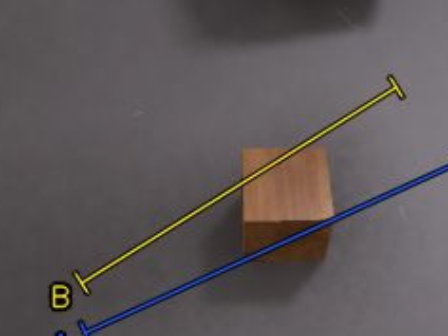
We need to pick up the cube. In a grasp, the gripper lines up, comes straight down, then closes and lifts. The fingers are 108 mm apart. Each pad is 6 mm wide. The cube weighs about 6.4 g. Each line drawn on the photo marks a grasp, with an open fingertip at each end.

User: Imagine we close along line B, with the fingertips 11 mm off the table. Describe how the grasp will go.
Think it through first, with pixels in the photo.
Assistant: Open fingertips: (81, 283) and (396, 87)
Way in: clear.
The fingers overlap it by 11 mm from their tips.
They meet a corner or a slope.
That's too steep for friction to hold.
Answer: It slips out as the fingers close.
